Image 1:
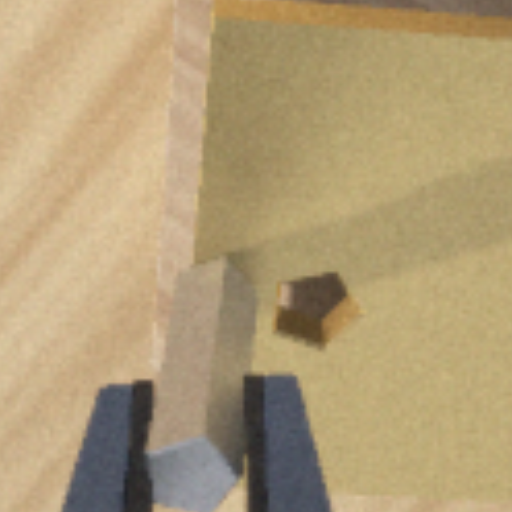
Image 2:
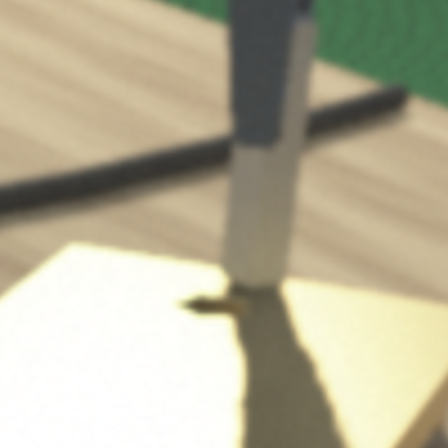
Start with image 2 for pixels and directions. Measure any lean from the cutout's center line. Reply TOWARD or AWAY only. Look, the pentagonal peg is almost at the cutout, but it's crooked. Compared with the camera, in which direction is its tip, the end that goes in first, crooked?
TOWARD
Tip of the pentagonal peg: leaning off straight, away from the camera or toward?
Toward
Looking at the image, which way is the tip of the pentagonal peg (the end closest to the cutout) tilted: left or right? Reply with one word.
left
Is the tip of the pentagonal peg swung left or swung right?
It's swung left.
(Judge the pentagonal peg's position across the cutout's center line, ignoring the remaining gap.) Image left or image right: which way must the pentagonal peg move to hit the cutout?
Image left
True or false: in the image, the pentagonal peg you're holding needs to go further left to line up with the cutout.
True
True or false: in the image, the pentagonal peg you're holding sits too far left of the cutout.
False
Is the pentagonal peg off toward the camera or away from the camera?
away from the camera
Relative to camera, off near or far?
Far
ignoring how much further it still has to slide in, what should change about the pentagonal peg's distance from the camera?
make it closer
